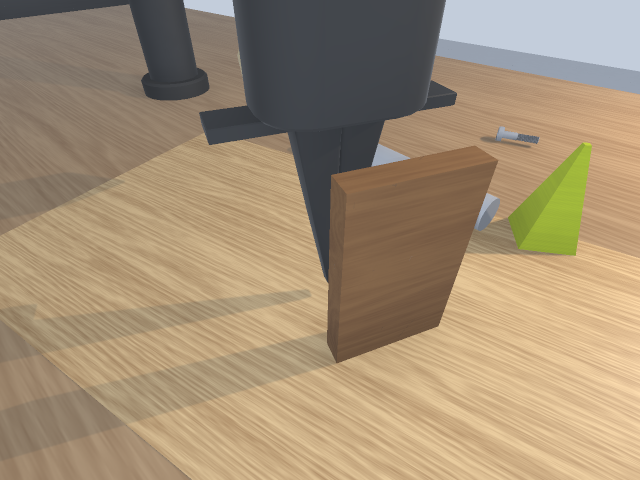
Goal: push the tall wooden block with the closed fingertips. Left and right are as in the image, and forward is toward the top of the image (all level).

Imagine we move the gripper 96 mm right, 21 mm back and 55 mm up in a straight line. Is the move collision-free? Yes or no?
No
